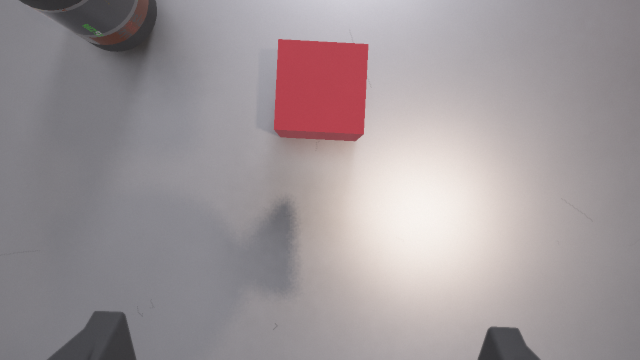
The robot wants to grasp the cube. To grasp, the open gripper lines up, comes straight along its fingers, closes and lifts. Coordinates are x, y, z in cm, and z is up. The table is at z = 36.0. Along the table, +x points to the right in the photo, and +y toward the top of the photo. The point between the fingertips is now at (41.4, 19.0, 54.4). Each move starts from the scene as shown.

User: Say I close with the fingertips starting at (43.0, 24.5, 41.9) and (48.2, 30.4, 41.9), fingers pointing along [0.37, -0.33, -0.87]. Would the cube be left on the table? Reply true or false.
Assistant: true

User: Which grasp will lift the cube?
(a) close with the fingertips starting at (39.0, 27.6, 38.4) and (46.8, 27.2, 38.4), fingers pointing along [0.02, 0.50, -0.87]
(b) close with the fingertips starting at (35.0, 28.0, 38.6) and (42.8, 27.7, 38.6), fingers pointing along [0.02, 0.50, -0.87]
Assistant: (a)

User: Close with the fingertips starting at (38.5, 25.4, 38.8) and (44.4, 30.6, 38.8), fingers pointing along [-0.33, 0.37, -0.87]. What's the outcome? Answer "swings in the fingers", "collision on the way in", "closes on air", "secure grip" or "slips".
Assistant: secure grip

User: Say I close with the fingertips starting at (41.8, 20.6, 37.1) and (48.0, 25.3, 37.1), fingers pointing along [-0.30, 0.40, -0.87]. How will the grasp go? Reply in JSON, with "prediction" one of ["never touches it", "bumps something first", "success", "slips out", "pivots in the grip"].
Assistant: {"prediction": "never touches it"}

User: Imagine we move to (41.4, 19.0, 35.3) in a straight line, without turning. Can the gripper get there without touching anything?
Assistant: No

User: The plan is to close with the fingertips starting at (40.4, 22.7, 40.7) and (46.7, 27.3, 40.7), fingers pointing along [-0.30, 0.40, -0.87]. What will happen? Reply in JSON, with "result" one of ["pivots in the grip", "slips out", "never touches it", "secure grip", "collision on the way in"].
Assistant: {"result": "slips out"}

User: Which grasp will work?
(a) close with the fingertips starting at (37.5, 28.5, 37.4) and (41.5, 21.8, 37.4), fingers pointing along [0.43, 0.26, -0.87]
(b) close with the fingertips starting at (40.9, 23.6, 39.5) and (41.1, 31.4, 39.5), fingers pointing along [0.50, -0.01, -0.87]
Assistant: (b)

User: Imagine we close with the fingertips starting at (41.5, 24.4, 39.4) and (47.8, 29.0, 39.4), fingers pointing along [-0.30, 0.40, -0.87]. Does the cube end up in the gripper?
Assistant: No.

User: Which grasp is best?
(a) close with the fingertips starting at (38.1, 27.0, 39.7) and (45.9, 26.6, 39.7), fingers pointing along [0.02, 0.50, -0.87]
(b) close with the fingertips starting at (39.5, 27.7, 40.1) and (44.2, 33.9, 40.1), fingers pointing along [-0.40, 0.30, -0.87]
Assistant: (a)

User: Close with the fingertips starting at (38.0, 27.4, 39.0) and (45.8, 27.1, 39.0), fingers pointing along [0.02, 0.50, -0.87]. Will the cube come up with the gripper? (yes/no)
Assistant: yes

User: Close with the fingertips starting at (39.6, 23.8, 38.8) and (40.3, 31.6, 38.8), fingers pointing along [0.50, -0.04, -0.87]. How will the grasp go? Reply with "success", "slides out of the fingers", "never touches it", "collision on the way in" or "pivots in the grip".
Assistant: success
